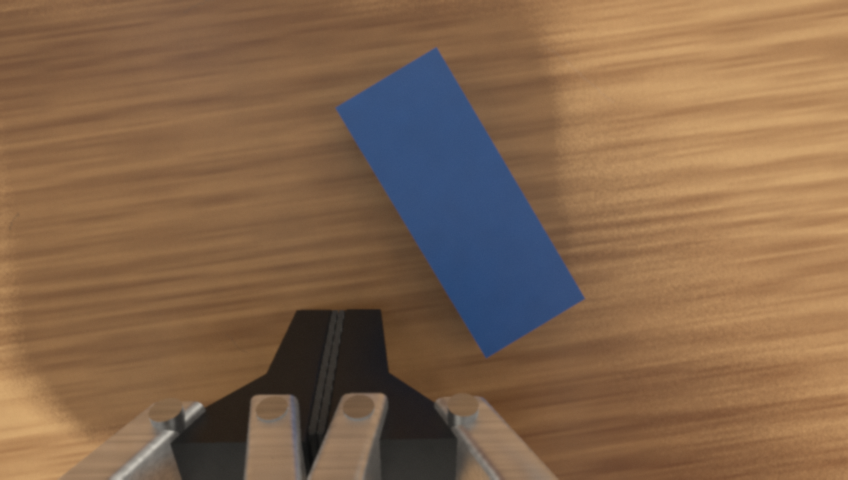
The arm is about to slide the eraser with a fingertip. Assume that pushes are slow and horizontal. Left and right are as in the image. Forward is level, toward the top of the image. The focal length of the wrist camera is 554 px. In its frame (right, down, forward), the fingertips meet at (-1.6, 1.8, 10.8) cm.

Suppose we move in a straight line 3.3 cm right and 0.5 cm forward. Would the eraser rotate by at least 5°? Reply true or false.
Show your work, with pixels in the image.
The push goes from (340, 331) to (507, 305).
In the image, it goes mostly right.
The center of mass is at (458, 205).
The push's line passes below the center of mass.
Pushing right, below the center of mass, turns it counterclockwise.
Answer: true
